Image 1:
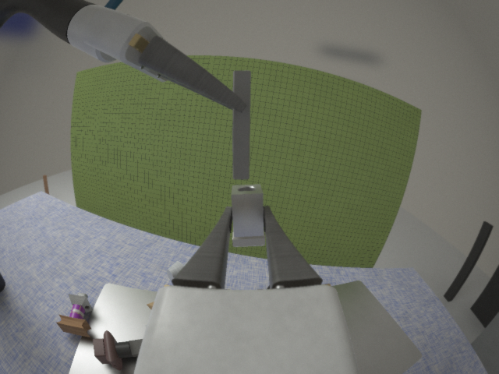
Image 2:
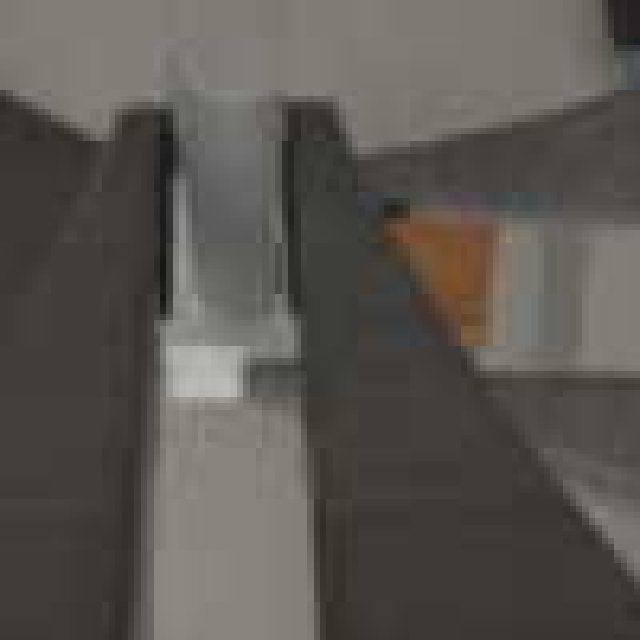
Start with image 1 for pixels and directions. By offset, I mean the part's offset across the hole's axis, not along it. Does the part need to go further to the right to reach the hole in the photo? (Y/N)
Y
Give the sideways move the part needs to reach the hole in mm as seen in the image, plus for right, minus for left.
+4.4 mm
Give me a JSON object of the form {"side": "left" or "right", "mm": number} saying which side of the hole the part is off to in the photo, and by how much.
{"side": "left", "mm": 4.4}
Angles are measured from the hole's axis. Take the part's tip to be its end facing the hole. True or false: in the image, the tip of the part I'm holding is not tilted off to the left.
False
